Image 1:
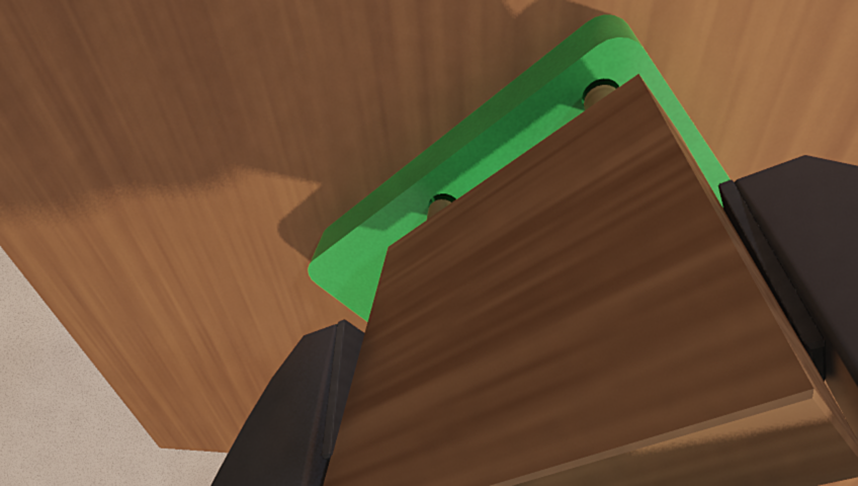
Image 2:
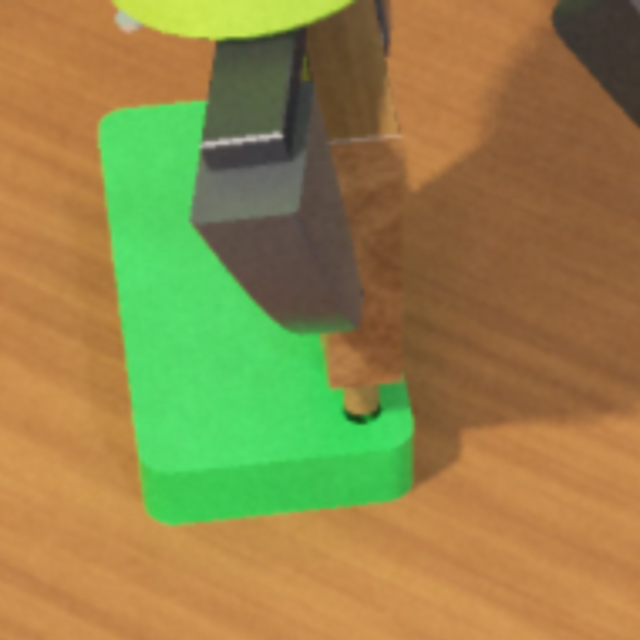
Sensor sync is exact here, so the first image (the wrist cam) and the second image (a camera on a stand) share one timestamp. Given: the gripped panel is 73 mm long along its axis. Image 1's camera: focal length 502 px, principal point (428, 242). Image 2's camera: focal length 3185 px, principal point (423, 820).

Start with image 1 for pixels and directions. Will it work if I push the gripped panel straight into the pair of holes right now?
Yes. It's lined up and straight, so guide it straight in.

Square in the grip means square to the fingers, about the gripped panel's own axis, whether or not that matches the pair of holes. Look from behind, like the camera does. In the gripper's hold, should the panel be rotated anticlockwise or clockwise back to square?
It should be rotated clockwise by 12 degrees.

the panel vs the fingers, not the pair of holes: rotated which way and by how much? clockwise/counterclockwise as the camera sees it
counterclockwise, 12°

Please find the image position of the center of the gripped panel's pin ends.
(514, 160)

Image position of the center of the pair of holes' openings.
(515, 156)

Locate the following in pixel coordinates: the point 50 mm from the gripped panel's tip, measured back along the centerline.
(521, 345)

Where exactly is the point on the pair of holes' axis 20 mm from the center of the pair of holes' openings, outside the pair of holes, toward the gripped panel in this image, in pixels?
(517, 210)

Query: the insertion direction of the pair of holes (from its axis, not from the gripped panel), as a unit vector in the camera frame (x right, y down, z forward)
[0.11, -0.63, 0.77]

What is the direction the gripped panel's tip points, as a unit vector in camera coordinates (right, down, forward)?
[0.11, -0.63, 0.77]

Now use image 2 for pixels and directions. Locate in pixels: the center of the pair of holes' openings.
(347, 328)

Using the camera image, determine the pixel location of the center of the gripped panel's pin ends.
(346, 323)

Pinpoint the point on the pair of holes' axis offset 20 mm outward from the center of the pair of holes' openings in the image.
(345, 252)

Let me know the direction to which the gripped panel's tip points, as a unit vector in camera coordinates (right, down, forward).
[0.00, 0.58, 0.82]

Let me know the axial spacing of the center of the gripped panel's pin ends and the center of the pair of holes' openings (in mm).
1 mm

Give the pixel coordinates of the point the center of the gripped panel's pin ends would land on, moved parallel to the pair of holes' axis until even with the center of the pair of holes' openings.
(346, 327)

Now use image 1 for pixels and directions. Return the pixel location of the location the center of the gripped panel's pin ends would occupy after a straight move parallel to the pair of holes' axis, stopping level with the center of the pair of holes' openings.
(514, 157)

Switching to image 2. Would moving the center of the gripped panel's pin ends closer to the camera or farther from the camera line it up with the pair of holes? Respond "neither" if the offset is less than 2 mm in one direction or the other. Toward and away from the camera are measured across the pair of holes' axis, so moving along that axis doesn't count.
neither

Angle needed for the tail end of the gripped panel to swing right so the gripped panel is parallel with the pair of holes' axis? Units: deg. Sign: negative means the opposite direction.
0
